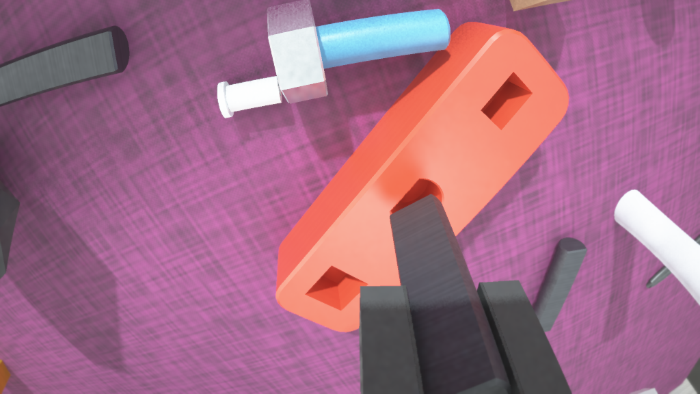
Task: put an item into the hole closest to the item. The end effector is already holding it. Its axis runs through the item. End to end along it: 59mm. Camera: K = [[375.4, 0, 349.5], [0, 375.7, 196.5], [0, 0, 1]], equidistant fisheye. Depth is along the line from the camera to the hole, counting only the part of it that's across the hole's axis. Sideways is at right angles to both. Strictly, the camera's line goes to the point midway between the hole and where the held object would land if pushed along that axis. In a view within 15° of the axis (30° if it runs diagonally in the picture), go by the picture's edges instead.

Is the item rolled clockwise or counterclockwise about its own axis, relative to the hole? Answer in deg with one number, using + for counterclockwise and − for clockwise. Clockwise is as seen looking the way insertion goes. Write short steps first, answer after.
Across its tip, its midline runs from (395, 225) to (438, 203)
Matched to the hole, that would run from (400, 231) to (433, 197)
So it's rolled about 21° clockwise
So: -21

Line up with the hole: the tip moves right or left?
Right

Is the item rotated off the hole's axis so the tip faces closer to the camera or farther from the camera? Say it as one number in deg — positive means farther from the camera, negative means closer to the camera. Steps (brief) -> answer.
If it were straight, the item would be seen about 36° from end-on
It's seen about 33° from end-on
Its tail end leans 36 - 33 = 3° closer to the camera, so its tip points farther from the camera
So: 3

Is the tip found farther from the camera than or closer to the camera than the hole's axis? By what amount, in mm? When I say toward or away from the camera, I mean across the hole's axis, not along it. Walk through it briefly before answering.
Tip at (416, 214), hole at (417, 204)
Gap along the axis ≈ 8.9 mm
Pushed straight in, it lands at (409, 198)
Its miss has a component of 8.2 px closer to the camera
Scale that way ≈ 2.78 px/mm
Offset = 8.2 / 2.78 = 2.9 mm
So: Closer, 2.9 mm

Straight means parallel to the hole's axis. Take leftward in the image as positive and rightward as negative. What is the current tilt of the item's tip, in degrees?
-5°

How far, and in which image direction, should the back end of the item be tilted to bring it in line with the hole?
5° to the right

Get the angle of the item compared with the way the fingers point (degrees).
0°

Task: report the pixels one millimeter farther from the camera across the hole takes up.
2.7

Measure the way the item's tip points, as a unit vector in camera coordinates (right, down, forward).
[0.00, -0.48, 0.88]

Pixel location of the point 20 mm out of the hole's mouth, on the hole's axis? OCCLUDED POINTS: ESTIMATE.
(437, 243)

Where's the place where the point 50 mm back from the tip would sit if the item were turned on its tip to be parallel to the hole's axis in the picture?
(485, 363)
